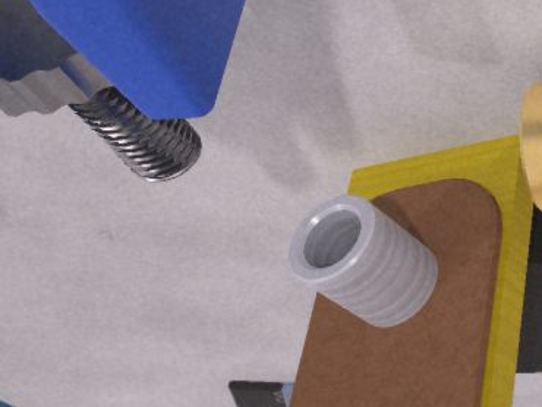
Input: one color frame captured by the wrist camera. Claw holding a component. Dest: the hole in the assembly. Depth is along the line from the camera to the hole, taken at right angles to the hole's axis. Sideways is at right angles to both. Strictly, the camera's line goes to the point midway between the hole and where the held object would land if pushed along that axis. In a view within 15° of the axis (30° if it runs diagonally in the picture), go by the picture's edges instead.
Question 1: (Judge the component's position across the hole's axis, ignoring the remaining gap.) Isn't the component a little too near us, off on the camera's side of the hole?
No

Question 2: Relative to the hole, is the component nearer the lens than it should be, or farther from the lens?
Farther

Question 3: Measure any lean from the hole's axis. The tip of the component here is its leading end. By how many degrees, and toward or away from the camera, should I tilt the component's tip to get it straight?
13.1 degrees, toward the camera.

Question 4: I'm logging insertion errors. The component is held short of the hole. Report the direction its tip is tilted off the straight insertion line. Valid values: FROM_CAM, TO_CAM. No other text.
FROM_CAM

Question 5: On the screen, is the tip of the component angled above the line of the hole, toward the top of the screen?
No

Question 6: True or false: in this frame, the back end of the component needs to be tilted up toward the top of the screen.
False

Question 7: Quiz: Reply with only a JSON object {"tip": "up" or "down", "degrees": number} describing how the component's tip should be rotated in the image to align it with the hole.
{"tip": "up", "degrees": 9.7}
